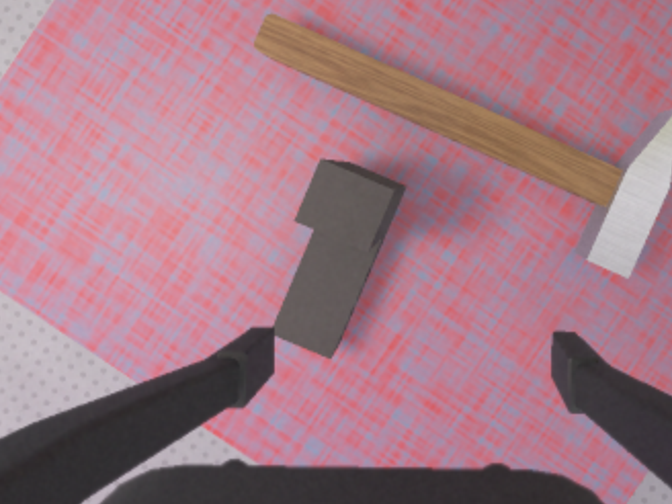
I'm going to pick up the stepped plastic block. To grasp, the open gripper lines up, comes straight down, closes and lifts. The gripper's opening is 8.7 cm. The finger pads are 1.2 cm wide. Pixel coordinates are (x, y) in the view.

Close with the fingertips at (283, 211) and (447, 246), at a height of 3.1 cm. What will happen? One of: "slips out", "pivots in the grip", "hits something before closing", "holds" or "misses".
holds
